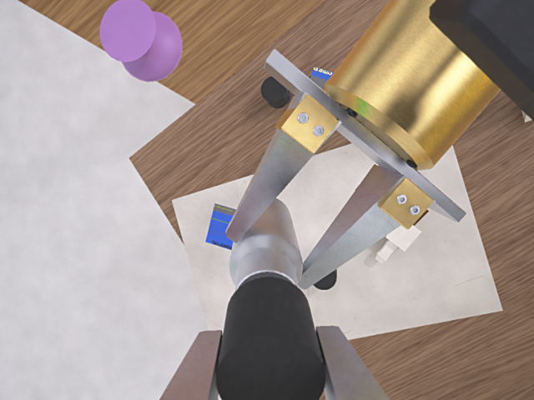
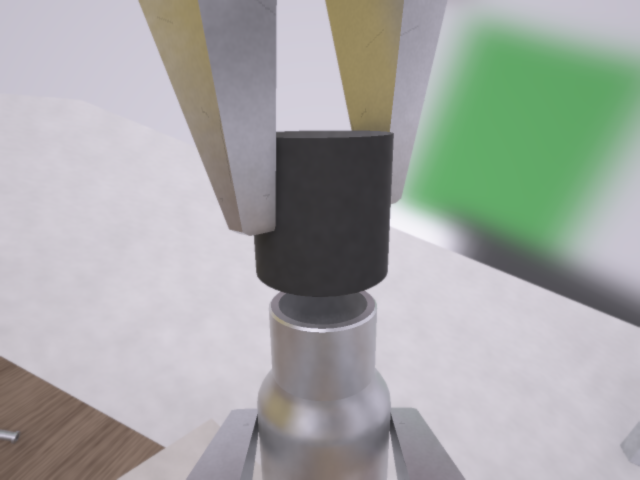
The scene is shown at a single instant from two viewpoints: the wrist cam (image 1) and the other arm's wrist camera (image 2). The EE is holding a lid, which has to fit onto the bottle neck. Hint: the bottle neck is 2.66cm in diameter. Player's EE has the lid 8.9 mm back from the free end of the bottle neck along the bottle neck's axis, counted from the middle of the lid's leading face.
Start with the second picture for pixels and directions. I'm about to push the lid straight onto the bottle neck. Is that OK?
Yes. It's lined up and straight, so guide it straight on.
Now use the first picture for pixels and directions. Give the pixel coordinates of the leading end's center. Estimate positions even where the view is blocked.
[268, 313]
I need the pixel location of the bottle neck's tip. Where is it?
[267, 300]
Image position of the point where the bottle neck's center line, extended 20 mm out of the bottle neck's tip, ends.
[268, 334]
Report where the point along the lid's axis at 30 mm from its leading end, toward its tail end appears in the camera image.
[270, 378]
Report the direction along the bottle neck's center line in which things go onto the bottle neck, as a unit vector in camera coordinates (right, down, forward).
[-0.02, -0.29, 0.96]
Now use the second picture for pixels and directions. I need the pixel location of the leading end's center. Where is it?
[321, 268]
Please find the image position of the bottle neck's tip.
[322, 302]
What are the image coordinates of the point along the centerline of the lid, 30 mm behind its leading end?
[320, 139]
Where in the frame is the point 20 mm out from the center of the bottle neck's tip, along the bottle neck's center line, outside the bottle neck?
[322, 223]
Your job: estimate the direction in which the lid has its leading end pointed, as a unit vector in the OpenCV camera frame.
[0.01, 0.95, 0.30]
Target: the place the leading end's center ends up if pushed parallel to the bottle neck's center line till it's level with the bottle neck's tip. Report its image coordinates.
[322, 302]
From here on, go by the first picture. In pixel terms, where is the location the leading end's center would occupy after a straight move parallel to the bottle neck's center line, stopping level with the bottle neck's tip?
[268, 299]
